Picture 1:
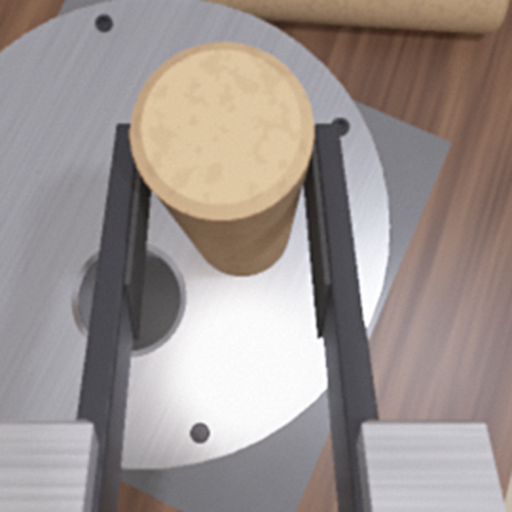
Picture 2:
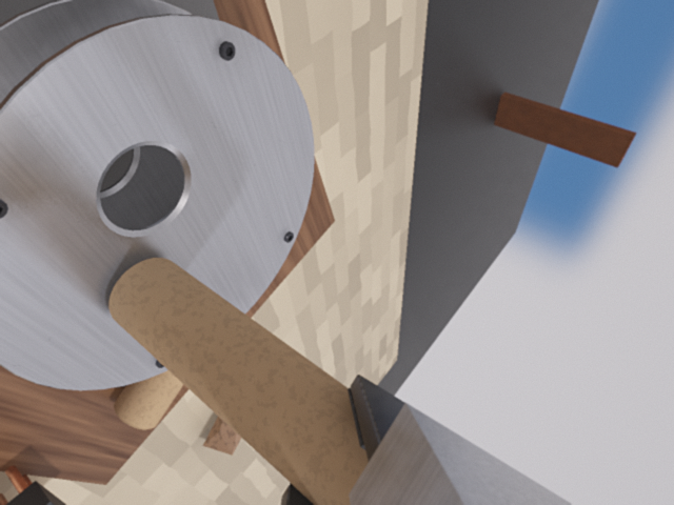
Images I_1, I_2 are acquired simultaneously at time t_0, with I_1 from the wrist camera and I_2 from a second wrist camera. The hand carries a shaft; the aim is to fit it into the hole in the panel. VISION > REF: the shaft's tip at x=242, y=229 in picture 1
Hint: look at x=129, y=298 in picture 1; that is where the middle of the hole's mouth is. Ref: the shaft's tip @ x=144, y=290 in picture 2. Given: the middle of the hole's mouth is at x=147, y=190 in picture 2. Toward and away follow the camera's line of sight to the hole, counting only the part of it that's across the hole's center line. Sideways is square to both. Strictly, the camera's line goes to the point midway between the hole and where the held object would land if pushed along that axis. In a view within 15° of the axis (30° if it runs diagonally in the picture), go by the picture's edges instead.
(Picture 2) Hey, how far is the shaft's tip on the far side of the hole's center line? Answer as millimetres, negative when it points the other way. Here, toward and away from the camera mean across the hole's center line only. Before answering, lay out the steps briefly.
Tip at x=144, y=290, hole at x=147, y=190
Gap along the axis ≈ 1.6 mm
Pushed straight in, it lands at x=141, y=287
Its miss has a component of 60.4 px away from the camera
Scale that way ≈ 2.29 px/mm
Offset = 60.4 / 2.29 = 26.4 mm
So: +26.4
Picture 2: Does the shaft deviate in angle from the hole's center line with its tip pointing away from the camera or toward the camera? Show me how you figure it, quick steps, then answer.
If it were straight, the shaft would be seen about 47° from end-on
It's seen about 45° from end-on
Its rear end leans 47 - 45 = 2° toward the camera, so its tip points away from the camera
So: Away
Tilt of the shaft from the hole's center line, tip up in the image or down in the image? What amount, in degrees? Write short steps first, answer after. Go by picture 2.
Tip at x=144, y=290
50 mm back along its center line: x=239, y=367
If it were straight, that would be at x=240, y=370
The difference has a component of 2.9 px up in the image
At about 3.49 px/mm, that's 2.9 / 3.49 = 0.8 mm
Its rear end leans asin(0.8 / 50) = 1° that way, so its tip points down in the image
So: 1° down
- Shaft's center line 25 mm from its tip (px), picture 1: x=239, y=216
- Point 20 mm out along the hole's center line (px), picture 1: x=118, y=291
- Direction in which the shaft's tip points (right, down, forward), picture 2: [-0.77, -0.42, 0.47]
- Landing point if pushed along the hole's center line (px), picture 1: x=242, y=230
